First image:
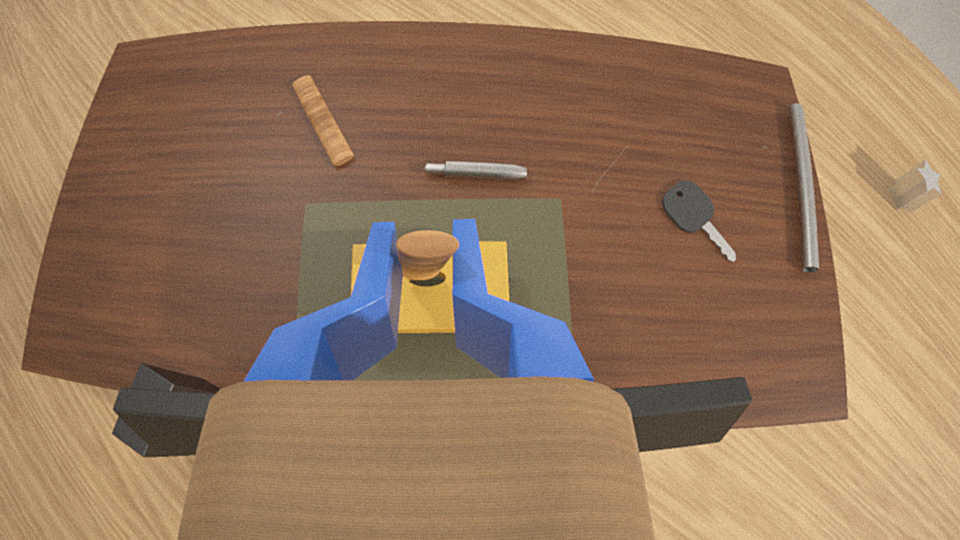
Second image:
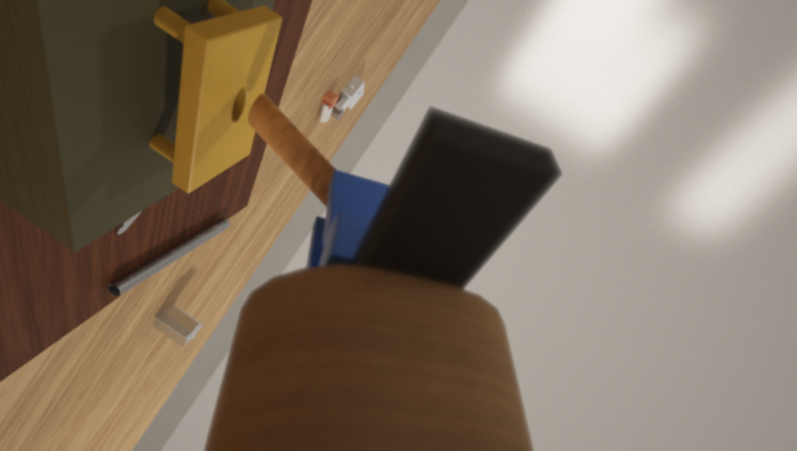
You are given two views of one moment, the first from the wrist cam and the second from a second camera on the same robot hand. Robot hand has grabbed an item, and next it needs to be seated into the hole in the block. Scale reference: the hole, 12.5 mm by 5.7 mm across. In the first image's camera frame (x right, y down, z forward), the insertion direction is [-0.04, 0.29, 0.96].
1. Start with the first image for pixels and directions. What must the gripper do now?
Tilt the item's back end 3 deg left and 13 deg to the far side, pivoting on its tip. Move the item 1.8 mm right and 1.0 mm to the near side. Then slide it straight in.
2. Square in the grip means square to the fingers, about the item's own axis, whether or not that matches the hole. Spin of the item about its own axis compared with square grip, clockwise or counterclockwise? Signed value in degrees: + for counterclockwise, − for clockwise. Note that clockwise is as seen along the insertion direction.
-1
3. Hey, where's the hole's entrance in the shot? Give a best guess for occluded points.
(426, 277)
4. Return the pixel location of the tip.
(419, 271)
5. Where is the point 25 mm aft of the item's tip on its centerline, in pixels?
(421, 264)
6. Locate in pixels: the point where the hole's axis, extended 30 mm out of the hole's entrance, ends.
(419, 246)
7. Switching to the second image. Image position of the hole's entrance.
(239, 105)
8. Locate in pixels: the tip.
(256, 108)
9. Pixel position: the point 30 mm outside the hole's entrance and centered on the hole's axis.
(323, 161)
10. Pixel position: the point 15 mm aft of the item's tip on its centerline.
(289, 144)
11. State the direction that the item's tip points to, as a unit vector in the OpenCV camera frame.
[-0.68, -0.72, 0.12]
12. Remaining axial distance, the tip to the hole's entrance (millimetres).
5.2 mm
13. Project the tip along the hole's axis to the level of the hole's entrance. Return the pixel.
(241, 99)
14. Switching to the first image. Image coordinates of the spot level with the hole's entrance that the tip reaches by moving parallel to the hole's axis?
(420, 276)
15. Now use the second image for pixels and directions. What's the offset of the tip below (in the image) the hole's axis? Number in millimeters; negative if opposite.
-1.9
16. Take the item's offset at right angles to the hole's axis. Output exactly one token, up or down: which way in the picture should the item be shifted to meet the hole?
down
